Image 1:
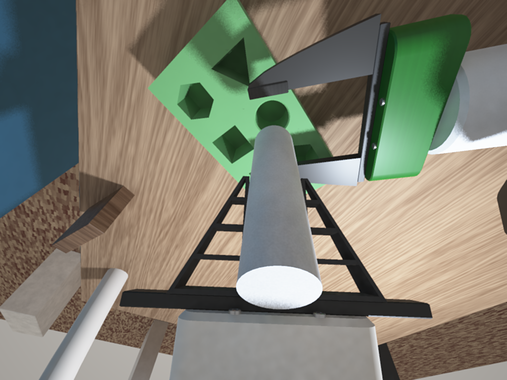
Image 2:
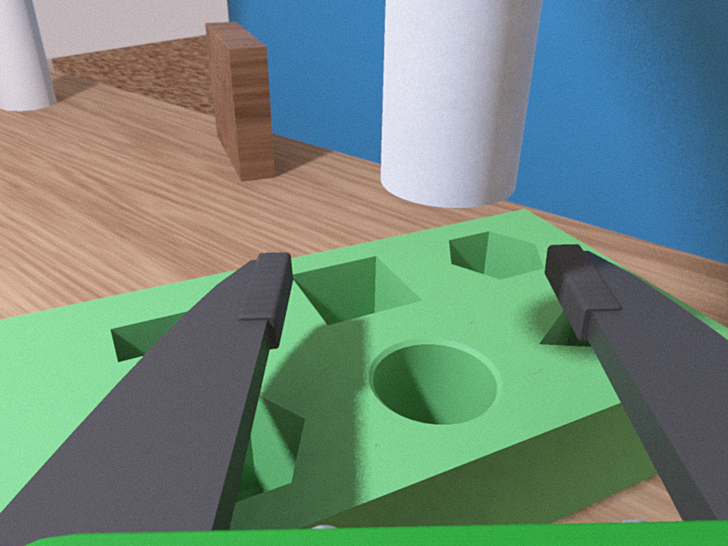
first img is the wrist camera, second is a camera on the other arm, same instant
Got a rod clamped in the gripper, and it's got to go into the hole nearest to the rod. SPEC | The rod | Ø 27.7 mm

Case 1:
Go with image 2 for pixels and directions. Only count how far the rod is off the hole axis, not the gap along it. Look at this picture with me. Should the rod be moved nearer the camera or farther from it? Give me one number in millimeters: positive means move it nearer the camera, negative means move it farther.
-0.6 mm
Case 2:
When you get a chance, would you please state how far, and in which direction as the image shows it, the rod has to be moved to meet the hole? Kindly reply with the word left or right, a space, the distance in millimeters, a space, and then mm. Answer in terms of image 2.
right 1.0 mm
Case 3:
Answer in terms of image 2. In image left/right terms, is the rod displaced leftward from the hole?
Yes
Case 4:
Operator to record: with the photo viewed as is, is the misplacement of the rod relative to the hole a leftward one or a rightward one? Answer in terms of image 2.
Leftward
